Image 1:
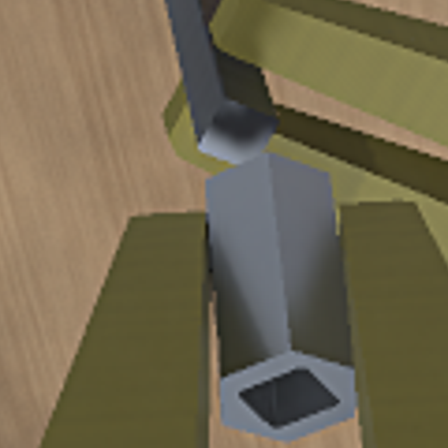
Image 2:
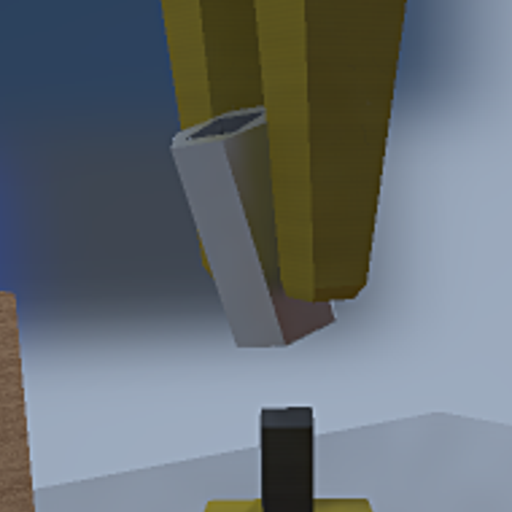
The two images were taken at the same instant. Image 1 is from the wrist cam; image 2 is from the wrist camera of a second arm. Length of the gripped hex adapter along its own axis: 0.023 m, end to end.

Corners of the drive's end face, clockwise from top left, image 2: (260, 407), (312, 407), (313, 426), (260, 427)
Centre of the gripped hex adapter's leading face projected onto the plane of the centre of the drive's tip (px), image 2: (287, 420)

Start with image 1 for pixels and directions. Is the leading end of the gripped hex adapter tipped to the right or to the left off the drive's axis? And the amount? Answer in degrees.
Right, 7°

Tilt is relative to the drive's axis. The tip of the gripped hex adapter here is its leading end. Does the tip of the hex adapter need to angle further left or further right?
Further left
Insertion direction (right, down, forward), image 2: [0.00, 0.90, 0.44]
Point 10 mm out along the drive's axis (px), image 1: (252, 185)

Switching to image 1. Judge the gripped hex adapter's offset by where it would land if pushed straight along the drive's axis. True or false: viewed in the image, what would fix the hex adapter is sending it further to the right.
False

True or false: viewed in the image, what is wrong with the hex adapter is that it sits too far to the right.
True
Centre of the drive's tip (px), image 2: (286, 417)
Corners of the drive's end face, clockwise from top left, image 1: (224, 97), (281, 120), (252, 170), (196, 149)
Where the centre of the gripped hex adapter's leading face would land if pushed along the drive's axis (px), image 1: (249, 138)

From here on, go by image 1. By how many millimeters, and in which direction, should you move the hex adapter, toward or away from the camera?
1 mm toward the camera

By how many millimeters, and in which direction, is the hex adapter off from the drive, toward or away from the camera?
1 mm away from the camera

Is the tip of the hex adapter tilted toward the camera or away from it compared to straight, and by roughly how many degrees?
Toward the camera, 15°

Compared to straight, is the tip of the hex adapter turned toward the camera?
Yes
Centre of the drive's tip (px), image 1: (238, 134)
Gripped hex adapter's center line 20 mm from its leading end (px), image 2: (234, 155)
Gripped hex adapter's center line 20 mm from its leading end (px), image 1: (285, 368)
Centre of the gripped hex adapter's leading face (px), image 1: (266, 198)
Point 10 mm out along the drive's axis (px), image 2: (285, 337)

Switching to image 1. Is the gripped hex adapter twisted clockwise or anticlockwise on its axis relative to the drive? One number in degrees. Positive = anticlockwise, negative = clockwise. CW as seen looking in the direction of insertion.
-31

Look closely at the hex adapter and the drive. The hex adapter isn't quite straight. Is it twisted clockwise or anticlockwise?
clockwise
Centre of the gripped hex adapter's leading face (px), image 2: (286, 325)
